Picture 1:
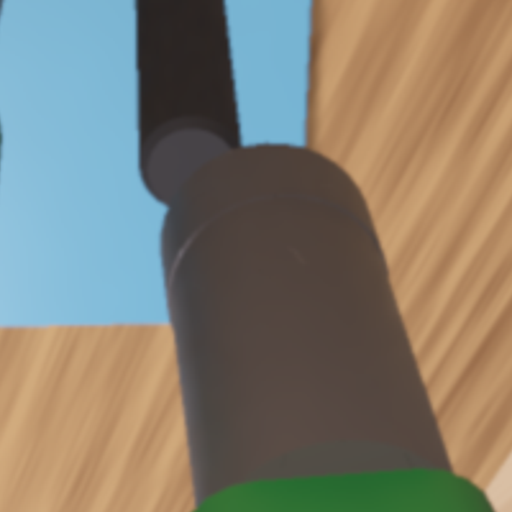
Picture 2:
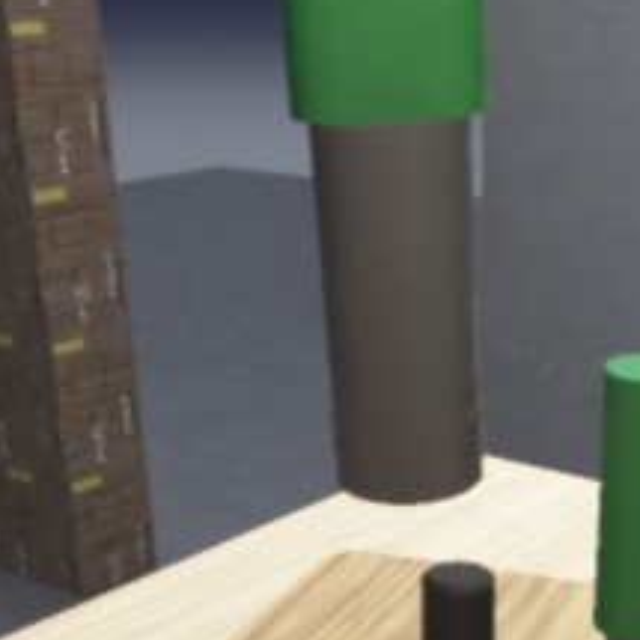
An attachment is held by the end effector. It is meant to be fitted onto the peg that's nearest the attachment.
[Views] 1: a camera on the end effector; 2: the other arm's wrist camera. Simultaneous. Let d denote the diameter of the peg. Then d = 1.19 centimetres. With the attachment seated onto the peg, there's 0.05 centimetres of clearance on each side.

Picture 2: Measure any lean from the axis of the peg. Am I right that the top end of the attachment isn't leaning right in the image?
Yes

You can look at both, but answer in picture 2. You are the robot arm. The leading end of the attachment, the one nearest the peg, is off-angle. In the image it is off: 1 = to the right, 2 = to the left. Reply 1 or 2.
1

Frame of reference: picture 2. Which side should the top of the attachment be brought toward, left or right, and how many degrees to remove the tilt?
Right, 2°

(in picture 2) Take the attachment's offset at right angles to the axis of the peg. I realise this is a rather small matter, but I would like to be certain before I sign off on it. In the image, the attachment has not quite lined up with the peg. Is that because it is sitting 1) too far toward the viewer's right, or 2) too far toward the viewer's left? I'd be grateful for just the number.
2

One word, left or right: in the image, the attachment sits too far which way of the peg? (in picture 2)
left

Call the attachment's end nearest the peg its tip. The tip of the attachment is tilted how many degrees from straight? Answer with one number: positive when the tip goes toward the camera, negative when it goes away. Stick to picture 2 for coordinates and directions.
-3°

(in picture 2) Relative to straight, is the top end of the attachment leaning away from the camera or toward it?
It leans 3 degrees toward the camera.
